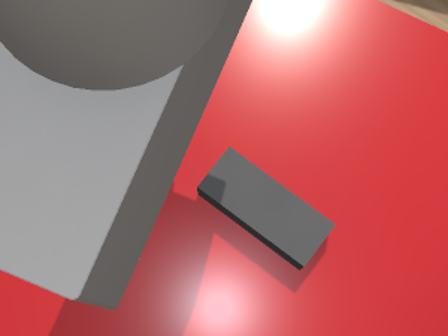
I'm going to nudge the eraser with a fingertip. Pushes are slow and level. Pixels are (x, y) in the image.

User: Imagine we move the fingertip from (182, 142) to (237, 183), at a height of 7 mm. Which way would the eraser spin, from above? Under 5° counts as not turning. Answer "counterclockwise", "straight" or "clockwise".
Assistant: straight
